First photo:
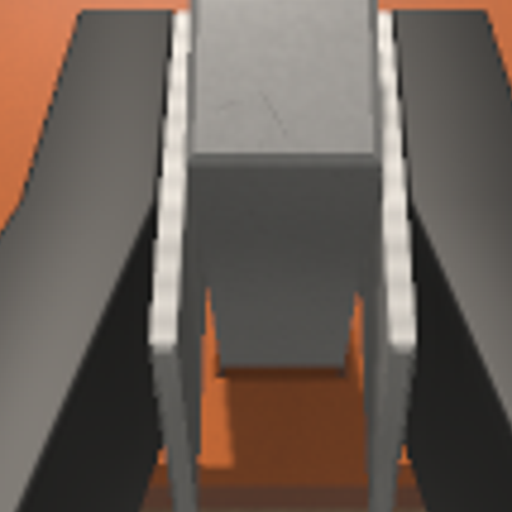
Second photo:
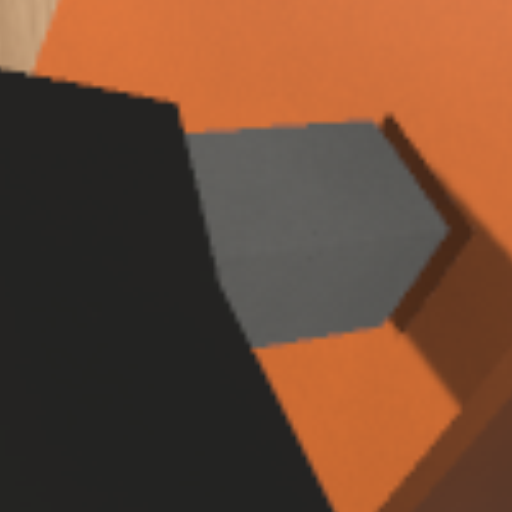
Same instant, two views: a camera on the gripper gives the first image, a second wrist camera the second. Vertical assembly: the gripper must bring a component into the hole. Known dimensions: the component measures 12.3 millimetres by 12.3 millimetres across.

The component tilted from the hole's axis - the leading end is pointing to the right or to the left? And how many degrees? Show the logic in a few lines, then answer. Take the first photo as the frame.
Leading end at (282, 308)
50 mm back along its center line: (283, 112)
If it were straight, that would be at (282, 111)
The difference has a component of 1.4 px to the right
At about 14.83 px/mm, that's 1.4 / 14.83 = 0.1 mm
Its tail end leans asin(0.1 / 50) = 0° that way
Answer: 0°
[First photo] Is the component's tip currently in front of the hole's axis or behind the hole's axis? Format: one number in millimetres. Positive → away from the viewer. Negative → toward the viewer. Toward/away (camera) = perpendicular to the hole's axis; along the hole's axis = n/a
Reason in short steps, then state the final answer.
The first photo: leading end at (282, 308), hole at (281, 314)
The second photo: leading end at (383, 223), hole at (394, 226)
Let g be the gap along the axis, d the offset away from the first photo's camera, and s the offset to the right in the first photo
s ≈ 0.1 mm
In the first photo it looks 0.6 mm out along the axis: 0.26 g + 0.97 d = 0.6
In the second photo it looks 0.9 mm out along the axis: 0.76 g + 0.4 d - 0.52 s = 0.9
Solving: g = 1.1 mm, d = 0.3 mm
Answer: 0.3
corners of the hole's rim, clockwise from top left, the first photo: (218, 253), (344, 253), (346, 377), (216, 377)
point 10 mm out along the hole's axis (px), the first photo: (281, 287)
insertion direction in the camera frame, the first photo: [0.00, 0.34, 0.94]
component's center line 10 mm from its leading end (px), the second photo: (289, 234)
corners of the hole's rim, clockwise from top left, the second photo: (389, 114), (471, 232), (398, 336), (326, 221)
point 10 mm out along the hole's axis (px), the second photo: (301, 237)
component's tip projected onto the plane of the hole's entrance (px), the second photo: (393, 222)
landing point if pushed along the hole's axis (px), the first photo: (282, 311)
